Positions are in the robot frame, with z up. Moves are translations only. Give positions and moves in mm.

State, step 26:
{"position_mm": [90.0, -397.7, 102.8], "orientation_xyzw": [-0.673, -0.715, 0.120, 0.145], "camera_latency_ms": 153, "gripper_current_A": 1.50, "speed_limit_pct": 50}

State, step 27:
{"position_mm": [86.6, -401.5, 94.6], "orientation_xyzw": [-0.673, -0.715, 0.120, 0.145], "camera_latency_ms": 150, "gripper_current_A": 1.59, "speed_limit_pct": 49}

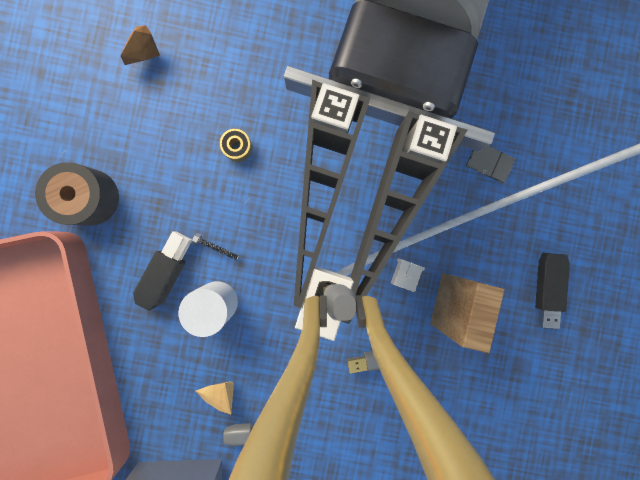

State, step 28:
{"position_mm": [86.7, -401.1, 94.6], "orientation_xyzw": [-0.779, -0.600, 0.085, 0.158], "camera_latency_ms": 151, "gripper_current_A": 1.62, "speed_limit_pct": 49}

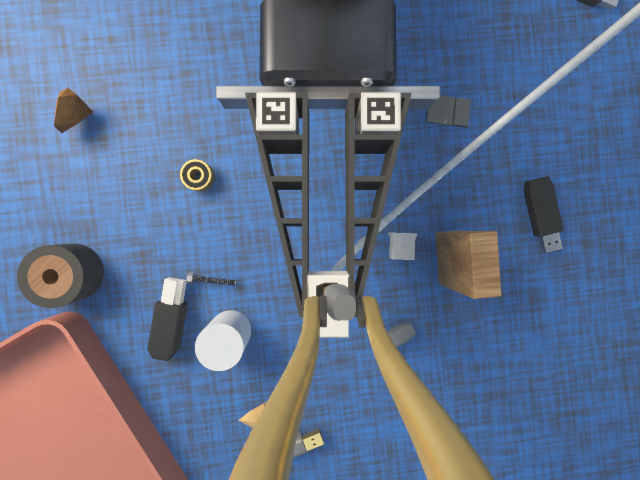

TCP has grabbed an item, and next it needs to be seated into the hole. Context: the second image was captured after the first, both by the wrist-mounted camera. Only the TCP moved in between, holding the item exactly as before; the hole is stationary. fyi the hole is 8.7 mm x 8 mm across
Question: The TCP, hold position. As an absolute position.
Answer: [86.7, -401.1, 94.6]
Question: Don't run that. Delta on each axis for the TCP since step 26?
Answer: [-3.3, -3.4, -8.2]
